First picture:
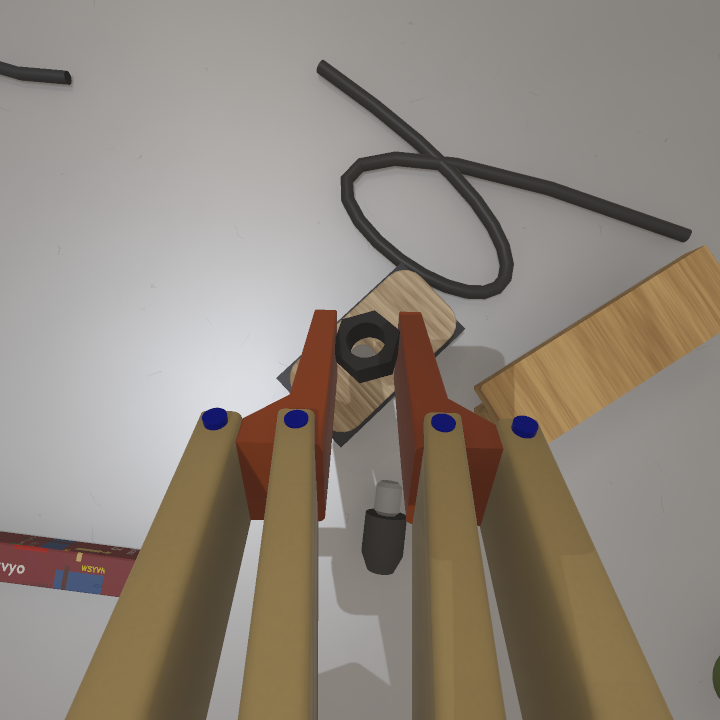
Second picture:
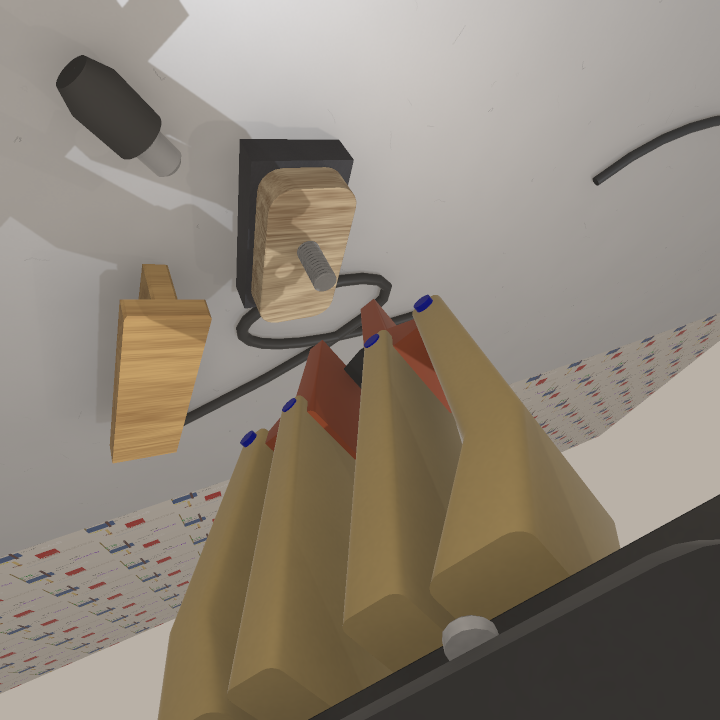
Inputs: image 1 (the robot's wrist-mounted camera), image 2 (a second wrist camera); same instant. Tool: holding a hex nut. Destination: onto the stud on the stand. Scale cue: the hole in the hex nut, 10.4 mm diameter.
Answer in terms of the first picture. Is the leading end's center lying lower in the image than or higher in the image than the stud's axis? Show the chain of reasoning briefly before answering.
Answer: Leading end at (368, 354), stud at (362, 357)
Gap along the axis ≈ 38.2 mm
Pushed straight on, it lands at (363, 364)
Its miss has a component of 7.2 px down in the image
Scale that way ≈ 2.74 px/mm
Offset = 7.2 / 2.74 = 2.6 mm
Final answer: Lower
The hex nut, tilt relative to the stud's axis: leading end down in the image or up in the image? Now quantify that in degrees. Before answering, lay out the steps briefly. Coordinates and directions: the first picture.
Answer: Leading end at (368, 354)
10 mm back along its center line: (365, 337)
If it were straight, that would be at (371, 350)
The difference has a component of 13.5 px up in the image
At about 3.85 px/mm, that's 13.5 / 3.85 = 3.5 mm
Its tail end leans asin(3.5 / 10) = 20° that way, so its leading end points down in the image
Final answer: Down, 20 degrees
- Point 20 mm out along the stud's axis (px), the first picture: (365, 351)
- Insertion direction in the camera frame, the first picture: [-0.03, 0.09, 1.00]
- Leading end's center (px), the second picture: (362, 355)
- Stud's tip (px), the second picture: (325, 282)
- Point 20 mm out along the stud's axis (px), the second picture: (345, 319)
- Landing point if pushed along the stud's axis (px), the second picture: (321, 280)
